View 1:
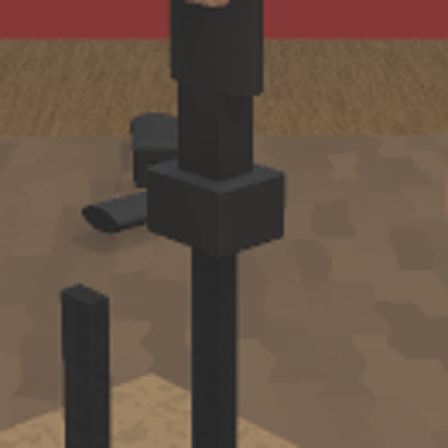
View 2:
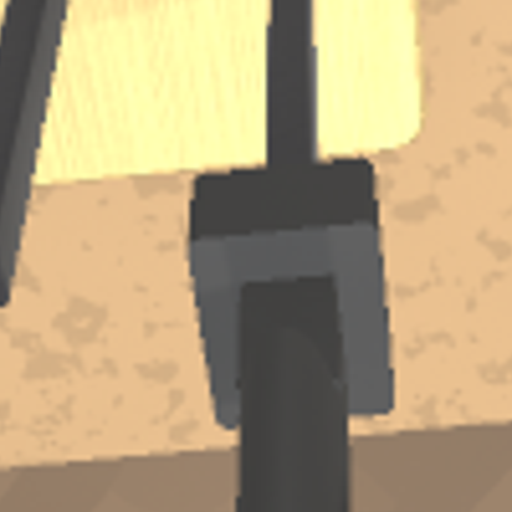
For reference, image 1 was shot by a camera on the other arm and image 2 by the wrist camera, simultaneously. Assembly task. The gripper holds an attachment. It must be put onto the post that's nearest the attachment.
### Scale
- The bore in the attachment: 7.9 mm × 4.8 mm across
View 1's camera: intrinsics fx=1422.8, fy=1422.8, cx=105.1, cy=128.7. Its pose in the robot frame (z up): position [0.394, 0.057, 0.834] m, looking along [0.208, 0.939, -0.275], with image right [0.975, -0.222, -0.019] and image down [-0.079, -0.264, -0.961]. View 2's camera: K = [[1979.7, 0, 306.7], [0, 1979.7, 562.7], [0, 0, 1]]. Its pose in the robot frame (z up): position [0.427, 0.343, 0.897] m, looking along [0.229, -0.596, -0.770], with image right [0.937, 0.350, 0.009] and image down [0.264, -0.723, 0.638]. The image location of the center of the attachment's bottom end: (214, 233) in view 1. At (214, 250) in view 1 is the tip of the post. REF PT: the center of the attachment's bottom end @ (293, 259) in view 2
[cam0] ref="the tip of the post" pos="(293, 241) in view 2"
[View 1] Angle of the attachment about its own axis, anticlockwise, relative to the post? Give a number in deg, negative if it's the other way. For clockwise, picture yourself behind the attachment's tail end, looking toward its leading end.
0
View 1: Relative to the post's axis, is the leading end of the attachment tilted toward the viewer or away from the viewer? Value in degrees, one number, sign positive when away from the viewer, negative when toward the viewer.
0
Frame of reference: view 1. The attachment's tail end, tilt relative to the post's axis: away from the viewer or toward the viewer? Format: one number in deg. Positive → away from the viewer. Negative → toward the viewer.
0
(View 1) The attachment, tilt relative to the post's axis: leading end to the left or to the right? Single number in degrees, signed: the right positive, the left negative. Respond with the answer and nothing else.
0
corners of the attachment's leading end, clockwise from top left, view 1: (143, 230), (209, 210), (287, 237), (220, 259)
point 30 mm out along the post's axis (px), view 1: (215, 70)
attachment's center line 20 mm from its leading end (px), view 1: (215, 113)
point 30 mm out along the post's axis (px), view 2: (295, 454)
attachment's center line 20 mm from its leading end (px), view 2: (294, 398)
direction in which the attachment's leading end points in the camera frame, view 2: [-0.01, -0.64, 0.77]
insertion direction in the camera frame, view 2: [-0.01, -0.64, 0.77]
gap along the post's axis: 2.9 mm
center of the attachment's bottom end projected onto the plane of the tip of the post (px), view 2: (293, 241)
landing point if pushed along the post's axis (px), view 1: (214, 250)
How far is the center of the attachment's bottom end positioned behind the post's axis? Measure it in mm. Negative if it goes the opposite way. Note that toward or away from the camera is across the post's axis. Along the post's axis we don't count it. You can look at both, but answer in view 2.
0.0
